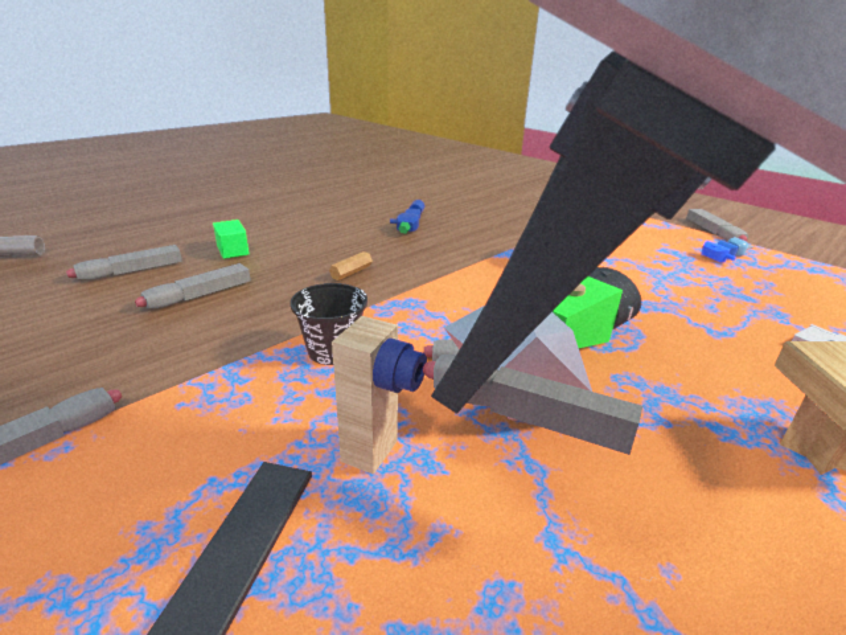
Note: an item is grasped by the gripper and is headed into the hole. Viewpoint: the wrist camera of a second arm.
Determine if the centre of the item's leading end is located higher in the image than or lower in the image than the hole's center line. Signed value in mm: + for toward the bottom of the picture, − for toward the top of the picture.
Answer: -2.2

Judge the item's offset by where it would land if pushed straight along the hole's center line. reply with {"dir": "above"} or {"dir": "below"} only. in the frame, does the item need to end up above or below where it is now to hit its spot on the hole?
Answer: {"dir": "below"}

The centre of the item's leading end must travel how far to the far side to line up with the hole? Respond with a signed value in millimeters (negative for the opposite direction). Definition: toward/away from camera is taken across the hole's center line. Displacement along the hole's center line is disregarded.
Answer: -0.3

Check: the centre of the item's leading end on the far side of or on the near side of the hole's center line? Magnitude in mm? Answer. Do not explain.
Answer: far side, 0.3 mm

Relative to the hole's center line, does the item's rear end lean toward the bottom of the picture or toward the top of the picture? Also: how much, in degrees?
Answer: 0°

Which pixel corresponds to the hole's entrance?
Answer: [419, 372]

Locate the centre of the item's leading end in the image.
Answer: [425, 367]

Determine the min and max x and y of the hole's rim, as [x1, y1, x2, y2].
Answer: [414, 362, 423, 382]

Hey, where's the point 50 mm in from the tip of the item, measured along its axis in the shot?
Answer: [573, 411]

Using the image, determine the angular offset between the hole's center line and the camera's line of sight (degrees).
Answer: 71°

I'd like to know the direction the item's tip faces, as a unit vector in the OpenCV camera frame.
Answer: [-0.89, -0.23, 0.40]

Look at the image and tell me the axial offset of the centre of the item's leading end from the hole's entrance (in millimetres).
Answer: 1.7 mm

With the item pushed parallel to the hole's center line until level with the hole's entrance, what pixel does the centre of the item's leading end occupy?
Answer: [421, 366]

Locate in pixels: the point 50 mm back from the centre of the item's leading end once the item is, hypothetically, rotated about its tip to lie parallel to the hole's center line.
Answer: [574, 410]

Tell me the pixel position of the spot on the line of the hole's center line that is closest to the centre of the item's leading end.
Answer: [423, 374]
